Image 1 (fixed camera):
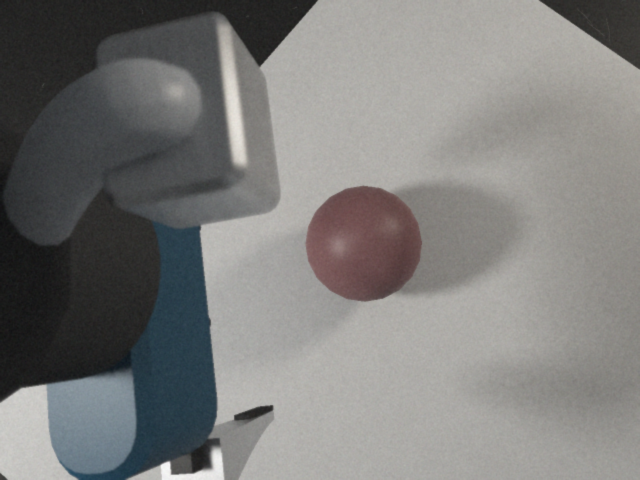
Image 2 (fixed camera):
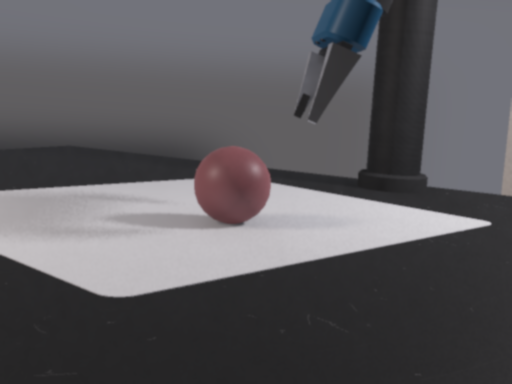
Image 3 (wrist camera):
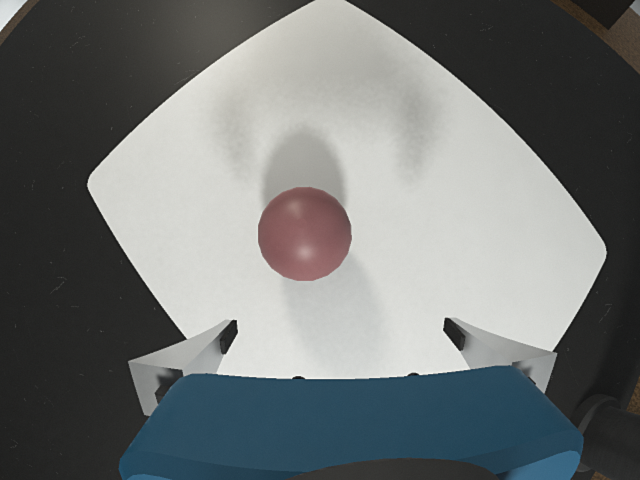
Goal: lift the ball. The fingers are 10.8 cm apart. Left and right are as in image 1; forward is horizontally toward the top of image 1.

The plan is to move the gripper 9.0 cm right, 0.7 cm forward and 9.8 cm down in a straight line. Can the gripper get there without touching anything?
No
